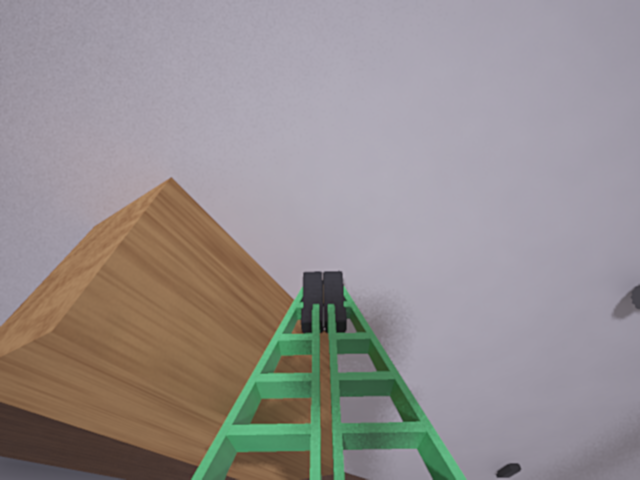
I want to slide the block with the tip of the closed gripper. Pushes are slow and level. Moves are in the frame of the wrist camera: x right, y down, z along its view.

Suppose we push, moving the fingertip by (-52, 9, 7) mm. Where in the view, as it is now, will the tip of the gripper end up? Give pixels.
(222, 292)

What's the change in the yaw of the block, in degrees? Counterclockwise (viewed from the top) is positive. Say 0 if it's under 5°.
34
